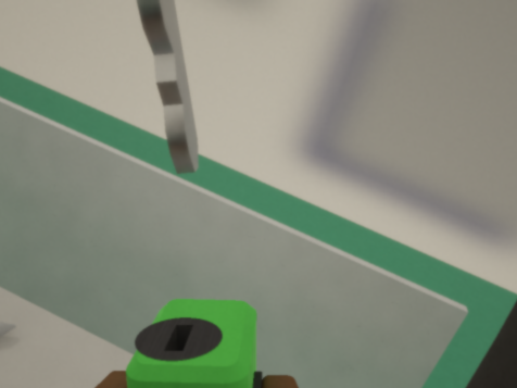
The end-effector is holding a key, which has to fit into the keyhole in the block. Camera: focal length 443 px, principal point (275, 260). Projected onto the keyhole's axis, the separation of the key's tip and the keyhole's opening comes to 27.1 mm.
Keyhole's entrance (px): (179, 337)
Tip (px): (187, 170)
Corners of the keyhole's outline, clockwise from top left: (176, 324), (193, 325), (183, 351), (163, 351)
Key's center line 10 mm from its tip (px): (173, 91)
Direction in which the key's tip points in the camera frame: [0.09, 0.88, 0.47]
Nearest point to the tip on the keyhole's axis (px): (169, 167)
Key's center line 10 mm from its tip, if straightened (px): (184, 91)
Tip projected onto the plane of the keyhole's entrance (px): (195, 346)
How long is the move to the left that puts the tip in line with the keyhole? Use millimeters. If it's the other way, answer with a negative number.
2
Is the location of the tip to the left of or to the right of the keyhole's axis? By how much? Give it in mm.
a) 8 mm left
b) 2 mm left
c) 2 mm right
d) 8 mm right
c
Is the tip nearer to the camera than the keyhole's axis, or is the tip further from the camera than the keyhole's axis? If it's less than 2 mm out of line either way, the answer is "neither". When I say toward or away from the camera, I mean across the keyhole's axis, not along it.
Nearer
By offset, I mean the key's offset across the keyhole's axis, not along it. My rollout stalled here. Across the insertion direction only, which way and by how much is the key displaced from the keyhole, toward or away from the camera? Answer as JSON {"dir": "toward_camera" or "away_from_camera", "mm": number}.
{"dir": "toward_camera", "mm": 3}
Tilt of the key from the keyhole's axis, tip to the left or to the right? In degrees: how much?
8° right
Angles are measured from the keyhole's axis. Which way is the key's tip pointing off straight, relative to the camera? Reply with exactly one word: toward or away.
away
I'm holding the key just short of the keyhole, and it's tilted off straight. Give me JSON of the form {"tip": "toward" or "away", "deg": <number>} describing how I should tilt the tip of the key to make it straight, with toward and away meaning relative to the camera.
{"tip": "toward", "deg": 6}
